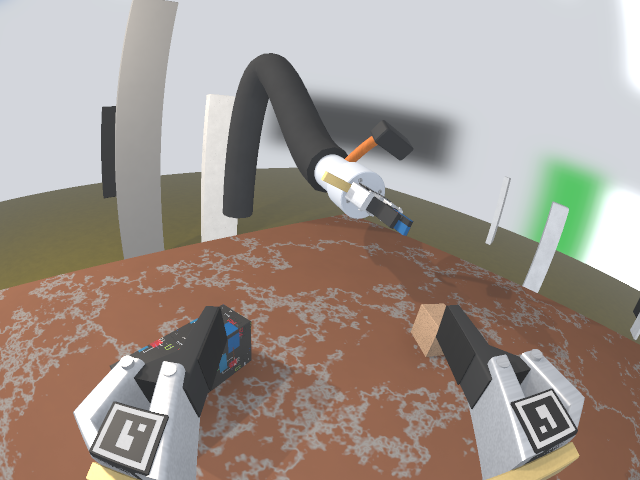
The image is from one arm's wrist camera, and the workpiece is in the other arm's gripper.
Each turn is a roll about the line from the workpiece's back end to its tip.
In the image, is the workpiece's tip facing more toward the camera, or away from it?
Toward
